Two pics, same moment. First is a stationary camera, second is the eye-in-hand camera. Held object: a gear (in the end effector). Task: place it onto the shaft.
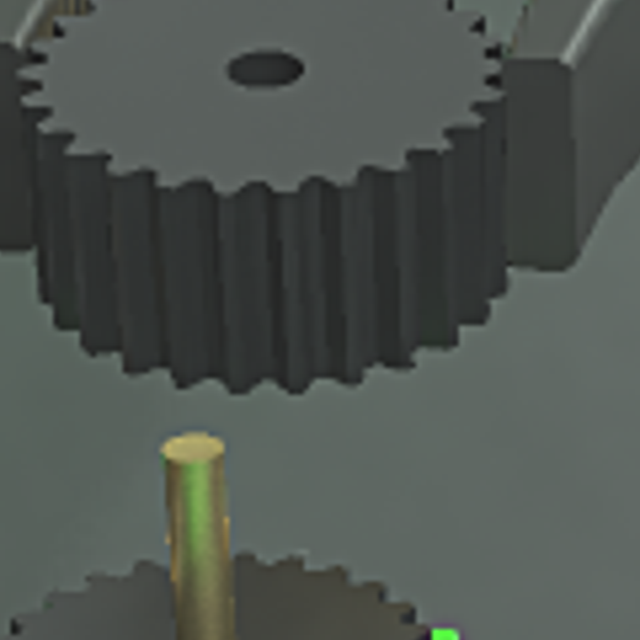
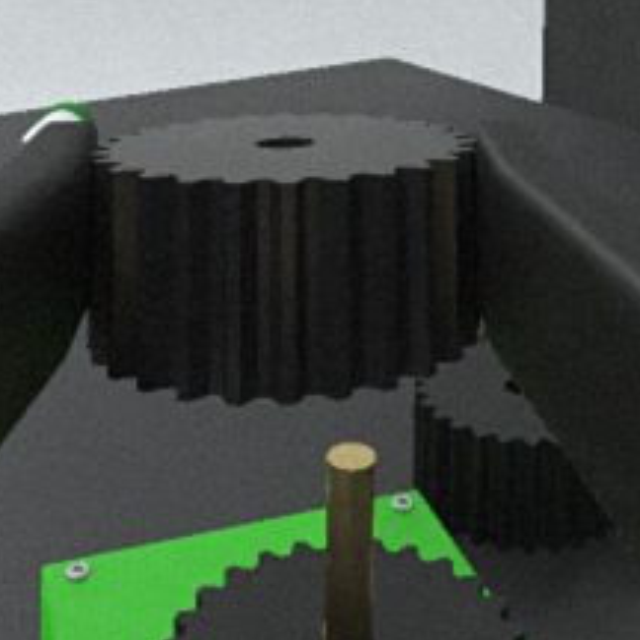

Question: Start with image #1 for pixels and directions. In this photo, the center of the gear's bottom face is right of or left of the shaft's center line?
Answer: Right
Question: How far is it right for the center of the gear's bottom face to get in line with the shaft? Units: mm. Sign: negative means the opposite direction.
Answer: -10
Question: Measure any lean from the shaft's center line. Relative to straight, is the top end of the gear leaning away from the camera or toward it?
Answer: It leans 7 degrees toward the camera.
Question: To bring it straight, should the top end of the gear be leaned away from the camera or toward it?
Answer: Lean it 7 degrees away from the camera.
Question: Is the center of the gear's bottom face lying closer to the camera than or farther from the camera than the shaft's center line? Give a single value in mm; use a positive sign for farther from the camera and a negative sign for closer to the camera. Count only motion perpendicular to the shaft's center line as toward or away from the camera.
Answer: 3
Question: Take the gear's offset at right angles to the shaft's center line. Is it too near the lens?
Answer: No
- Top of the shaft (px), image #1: x=192, y=448
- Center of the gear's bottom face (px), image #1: x=275, y=266
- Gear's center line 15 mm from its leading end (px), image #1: x=269, y=143
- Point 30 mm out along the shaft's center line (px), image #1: x=175, y=193
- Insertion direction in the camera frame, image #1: [0.00, 0.88, 0.47]
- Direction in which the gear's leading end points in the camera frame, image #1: [-0.02, 0.82, 0.57]
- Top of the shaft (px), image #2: x=351, y=456
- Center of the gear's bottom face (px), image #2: x=286, y=329
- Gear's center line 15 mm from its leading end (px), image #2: x=285, y=210
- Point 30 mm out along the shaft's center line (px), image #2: x=356, y=234
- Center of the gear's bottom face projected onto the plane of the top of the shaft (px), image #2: x=282, y=479
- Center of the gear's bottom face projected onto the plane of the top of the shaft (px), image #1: x=285, y=430
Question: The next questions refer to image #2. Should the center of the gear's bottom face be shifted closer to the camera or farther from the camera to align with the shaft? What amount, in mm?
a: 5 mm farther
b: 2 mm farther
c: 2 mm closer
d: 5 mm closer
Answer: a
